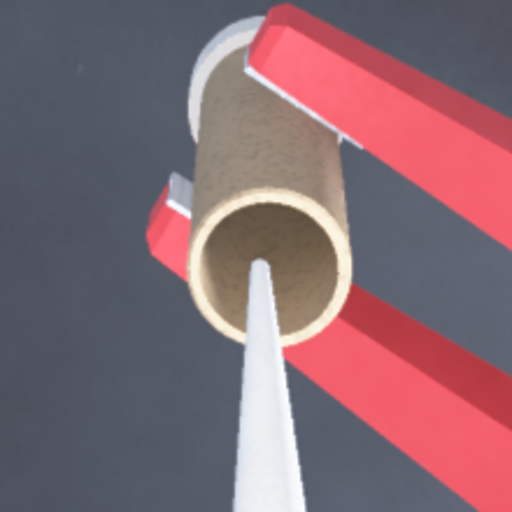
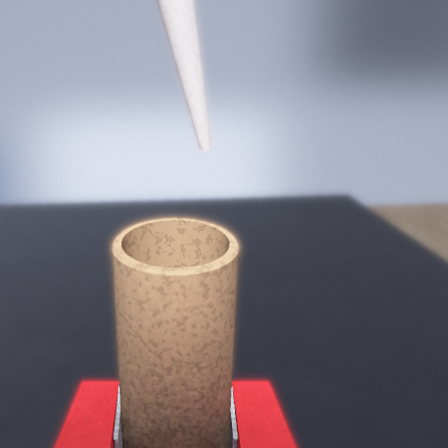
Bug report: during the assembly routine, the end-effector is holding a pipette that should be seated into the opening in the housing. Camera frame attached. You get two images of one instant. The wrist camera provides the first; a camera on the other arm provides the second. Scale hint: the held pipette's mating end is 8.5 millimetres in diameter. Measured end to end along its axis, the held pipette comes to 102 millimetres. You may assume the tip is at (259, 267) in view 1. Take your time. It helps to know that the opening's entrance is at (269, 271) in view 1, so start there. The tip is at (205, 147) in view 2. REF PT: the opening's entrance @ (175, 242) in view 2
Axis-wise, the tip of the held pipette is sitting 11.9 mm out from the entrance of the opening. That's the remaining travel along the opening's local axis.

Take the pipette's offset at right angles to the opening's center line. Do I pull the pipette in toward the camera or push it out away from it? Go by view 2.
Pull it in toward the camera, 4 mm.
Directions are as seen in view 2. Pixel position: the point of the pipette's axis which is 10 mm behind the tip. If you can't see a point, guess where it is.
(190, 73)
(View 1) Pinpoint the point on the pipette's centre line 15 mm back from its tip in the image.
(263, 369)
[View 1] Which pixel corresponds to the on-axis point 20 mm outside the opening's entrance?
(269, 353)
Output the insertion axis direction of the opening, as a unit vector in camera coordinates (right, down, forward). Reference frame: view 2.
[-0.01, 0.82, 0.57]
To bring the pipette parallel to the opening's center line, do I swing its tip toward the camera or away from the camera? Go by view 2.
toward
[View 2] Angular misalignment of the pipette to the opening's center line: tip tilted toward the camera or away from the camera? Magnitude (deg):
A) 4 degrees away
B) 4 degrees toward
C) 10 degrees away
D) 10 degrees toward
C
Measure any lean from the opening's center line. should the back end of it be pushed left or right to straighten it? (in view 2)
right
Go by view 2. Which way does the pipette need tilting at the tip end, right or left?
Left
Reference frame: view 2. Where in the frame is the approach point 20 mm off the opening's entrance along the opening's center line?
(175, 90)
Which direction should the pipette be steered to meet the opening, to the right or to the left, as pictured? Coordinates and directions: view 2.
It should be steered to the left.
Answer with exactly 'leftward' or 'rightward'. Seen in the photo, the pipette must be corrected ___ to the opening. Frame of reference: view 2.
leftward
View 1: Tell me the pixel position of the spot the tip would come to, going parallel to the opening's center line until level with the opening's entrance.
(259, 222)
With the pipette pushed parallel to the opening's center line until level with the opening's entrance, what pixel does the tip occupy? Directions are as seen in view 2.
(203, 231)
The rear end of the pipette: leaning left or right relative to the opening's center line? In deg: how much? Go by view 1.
1 degree right
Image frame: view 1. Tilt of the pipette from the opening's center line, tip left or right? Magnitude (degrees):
1 degree left
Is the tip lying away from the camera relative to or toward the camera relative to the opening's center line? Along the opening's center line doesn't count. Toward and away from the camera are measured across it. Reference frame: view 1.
toward
